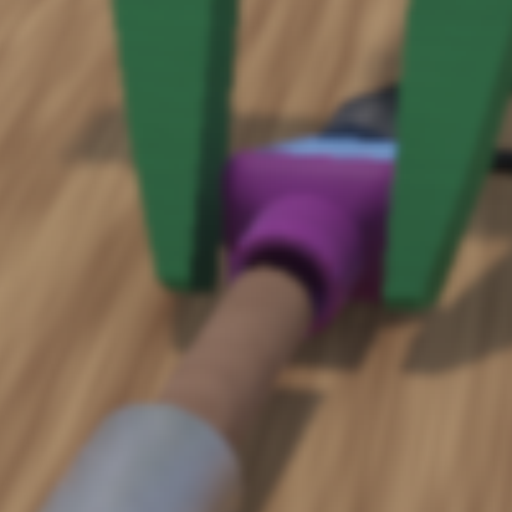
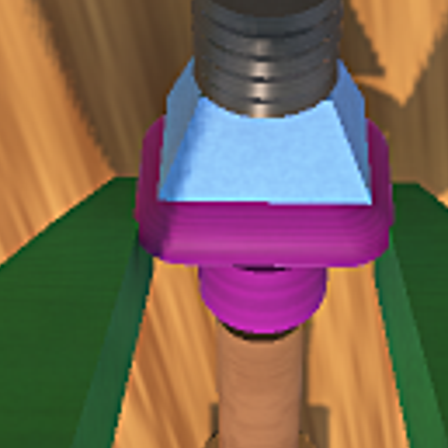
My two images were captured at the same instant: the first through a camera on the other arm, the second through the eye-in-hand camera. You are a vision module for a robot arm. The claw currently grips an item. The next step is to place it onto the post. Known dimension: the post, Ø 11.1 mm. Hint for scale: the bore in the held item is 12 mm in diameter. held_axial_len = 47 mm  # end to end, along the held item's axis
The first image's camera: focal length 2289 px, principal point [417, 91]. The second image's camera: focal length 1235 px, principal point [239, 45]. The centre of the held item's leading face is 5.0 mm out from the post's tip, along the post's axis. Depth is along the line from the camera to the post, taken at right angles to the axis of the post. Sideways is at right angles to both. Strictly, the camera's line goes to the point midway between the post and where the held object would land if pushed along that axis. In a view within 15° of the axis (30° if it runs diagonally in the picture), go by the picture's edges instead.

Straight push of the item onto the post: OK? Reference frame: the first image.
Yes. It's lined up and straight, so slide it straight on.
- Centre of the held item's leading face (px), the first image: [283, 286]
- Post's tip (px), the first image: [269, 308]
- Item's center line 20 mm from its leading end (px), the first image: [327, 217]
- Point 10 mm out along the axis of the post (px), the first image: [293, 271]
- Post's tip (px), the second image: [260, 305]
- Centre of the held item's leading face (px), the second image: [262, 281]
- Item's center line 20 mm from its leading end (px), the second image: [264, 166]
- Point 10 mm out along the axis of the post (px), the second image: [261, 252]
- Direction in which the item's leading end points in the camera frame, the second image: [0.00, 0.76, 0.65]
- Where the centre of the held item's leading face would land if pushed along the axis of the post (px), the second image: [262, 307]
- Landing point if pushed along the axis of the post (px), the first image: [271, 305]
